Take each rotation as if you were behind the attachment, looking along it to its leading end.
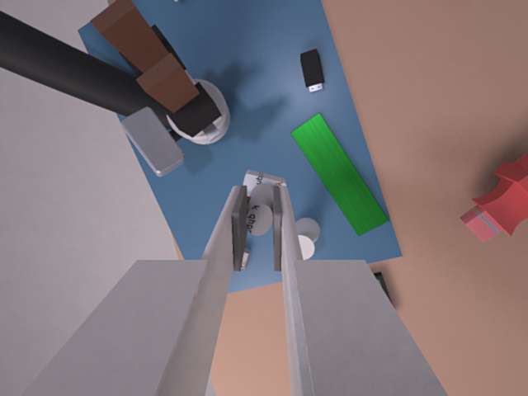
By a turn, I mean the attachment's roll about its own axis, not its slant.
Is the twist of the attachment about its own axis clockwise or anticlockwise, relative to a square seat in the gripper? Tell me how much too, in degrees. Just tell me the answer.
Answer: 14 deg clockwise

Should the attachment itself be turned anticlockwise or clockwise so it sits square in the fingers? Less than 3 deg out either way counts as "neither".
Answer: anticlockwise

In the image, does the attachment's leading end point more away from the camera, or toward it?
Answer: away
